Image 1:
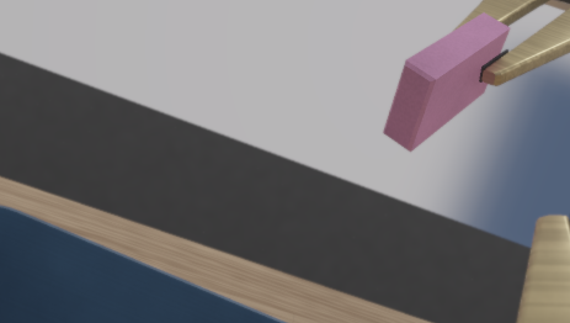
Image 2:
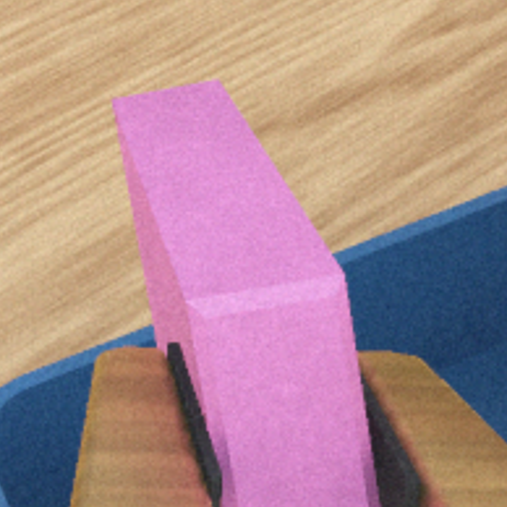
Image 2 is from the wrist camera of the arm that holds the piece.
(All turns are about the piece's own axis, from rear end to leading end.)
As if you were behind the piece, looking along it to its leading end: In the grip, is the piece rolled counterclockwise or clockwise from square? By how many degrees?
counterclockwise, 12°

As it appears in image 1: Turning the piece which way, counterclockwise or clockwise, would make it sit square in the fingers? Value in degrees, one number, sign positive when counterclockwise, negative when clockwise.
12

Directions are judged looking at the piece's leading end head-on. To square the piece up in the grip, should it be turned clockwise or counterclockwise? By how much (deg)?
counterclockwise, 12°

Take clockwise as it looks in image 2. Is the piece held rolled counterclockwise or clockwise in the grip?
counterclockwise
